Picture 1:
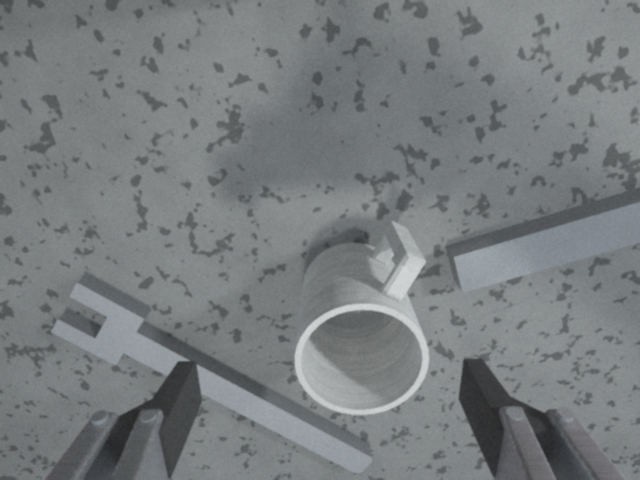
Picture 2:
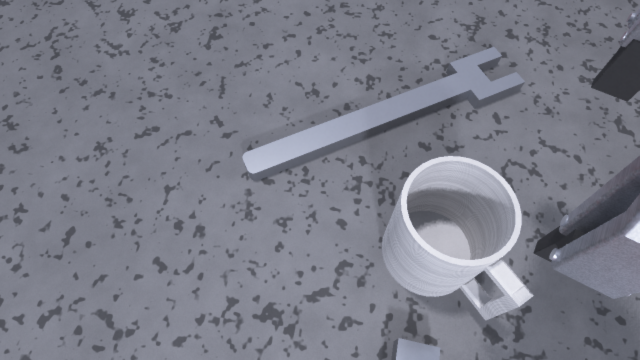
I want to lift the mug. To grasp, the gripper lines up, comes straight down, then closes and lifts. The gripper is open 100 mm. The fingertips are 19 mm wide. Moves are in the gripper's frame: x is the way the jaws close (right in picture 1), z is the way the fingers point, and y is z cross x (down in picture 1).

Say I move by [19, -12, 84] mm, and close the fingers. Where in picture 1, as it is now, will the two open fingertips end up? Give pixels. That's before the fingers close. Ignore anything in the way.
[272, 262] and [449, 260]

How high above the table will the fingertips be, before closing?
66 mm

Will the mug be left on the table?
No

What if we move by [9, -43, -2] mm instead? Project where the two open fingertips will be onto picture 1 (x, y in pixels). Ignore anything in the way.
[209, 282] and [503, 278]

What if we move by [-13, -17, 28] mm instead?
[184, 305] and [414, 302]

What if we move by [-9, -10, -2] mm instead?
[171, 364] and [440, 361]

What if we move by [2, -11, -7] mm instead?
[194, 369] and [475, 367]
